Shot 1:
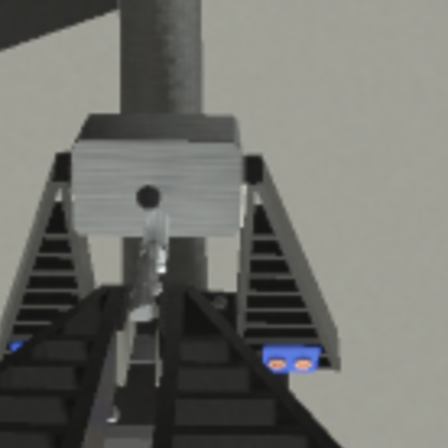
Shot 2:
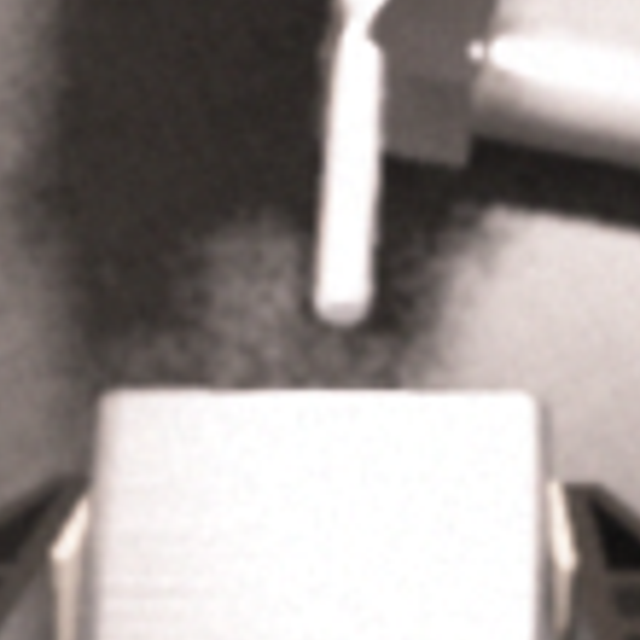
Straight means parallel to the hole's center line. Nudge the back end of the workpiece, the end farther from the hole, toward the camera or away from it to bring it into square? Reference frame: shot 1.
Away from it
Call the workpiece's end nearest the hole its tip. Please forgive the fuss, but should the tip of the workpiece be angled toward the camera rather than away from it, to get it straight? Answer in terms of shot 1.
Yes
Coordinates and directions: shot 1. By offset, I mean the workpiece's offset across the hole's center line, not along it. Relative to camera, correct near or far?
Near
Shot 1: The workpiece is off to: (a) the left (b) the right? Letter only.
b
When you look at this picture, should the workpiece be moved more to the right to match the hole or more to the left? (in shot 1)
left
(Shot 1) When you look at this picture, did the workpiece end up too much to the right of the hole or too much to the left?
right
